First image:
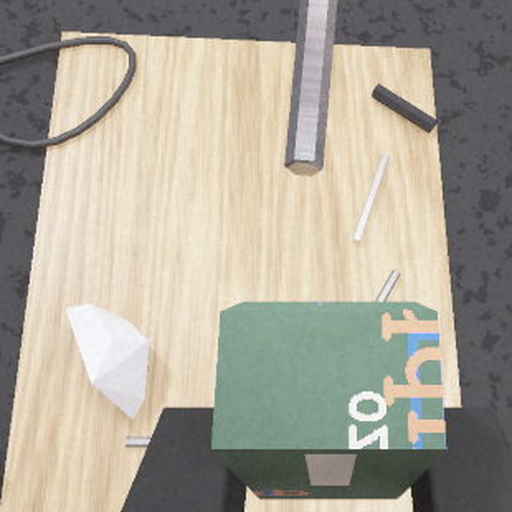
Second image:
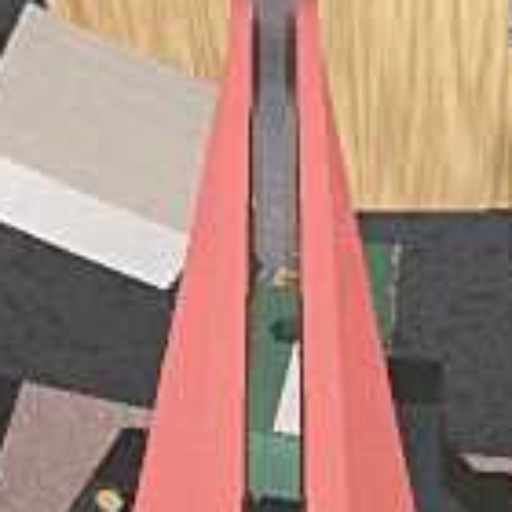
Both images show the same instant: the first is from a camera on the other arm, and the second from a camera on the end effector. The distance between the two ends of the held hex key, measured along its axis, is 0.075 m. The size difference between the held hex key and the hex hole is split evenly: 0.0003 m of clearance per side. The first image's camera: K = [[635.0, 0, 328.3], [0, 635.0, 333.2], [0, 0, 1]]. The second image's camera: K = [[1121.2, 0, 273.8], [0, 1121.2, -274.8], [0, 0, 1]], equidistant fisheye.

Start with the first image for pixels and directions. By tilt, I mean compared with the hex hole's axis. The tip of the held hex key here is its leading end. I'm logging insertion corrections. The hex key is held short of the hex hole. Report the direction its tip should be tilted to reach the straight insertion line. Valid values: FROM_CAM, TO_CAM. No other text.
TO_CAM
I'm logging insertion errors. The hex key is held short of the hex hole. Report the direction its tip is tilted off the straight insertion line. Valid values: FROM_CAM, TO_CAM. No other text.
FROM_CAM
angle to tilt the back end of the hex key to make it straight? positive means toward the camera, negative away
-11°
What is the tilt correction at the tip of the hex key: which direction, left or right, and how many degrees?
Right, 4°
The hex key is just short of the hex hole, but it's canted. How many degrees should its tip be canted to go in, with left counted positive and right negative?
-4°
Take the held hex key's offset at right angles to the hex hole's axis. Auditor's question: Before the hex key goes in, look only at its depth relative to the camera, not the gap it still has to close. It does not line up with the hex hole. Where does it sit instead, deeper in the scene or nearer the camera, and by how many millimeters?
Nearer the camera, 6.6 mm
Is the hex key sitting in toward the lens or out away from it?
in
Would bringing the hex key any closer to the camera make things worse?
Yes
